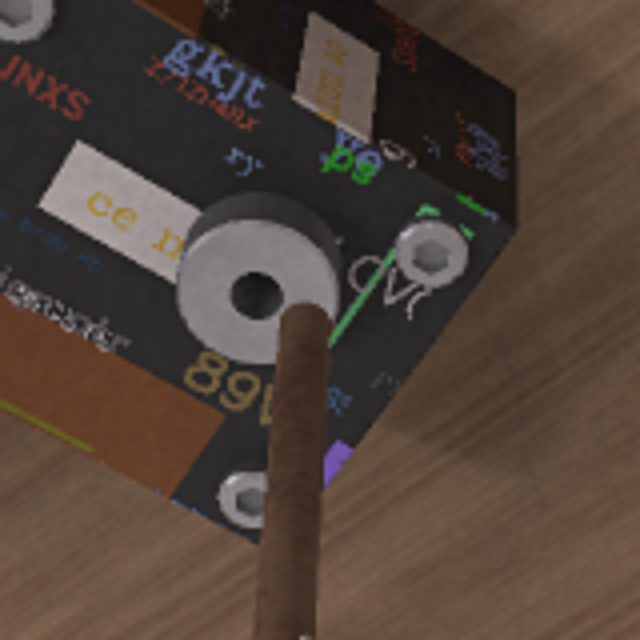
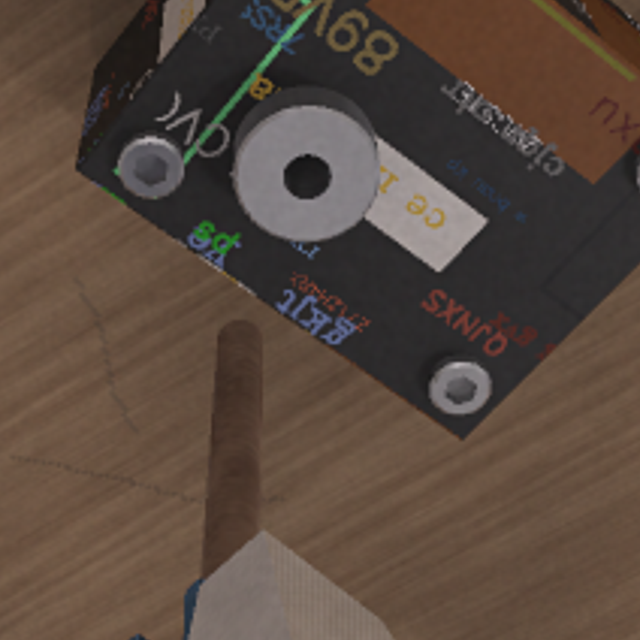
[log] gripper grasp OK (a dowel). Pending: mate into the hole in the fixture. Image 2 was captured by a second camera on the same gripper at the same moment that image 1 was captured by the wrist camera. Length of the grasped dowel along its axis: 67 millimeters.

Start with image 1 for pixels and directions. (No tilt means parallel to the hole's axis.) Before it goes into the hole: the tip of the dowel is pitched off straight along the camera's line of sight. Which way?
Toward the lens
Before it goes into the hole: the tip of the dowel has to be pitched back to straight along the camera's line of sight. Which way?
Away from the lens
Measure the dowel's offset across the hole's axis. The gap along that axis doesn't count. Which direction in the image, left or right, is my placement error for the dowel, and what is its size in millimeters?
Right, 4.3 mm
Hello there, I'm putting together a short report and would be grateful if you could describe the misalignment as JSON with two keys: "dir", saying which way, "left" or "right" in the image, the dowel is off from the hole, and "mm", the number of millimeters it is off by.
{"dir": "right", "mm": 4.3}
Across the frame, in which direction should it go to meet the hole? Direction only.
left
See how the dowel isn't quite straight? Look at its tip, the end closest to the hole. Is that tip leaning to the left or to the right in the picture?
Left
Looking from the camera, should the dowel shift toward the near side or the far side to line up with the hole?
Far side
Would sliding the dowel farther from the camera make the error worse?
No
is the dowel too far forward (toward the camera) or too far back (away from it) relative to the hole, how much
too far forward, 8.9 mm
